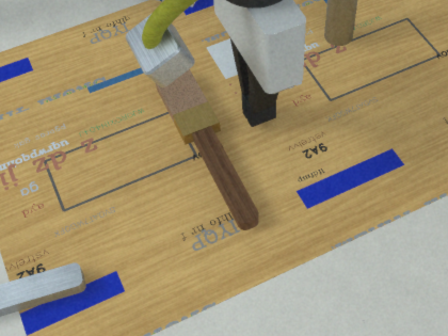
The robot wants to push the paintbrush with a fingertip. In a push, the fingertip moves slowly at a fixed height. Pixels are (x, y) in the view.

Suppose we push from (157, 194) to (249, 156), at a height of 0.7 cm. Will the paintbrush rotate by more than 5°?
Yes
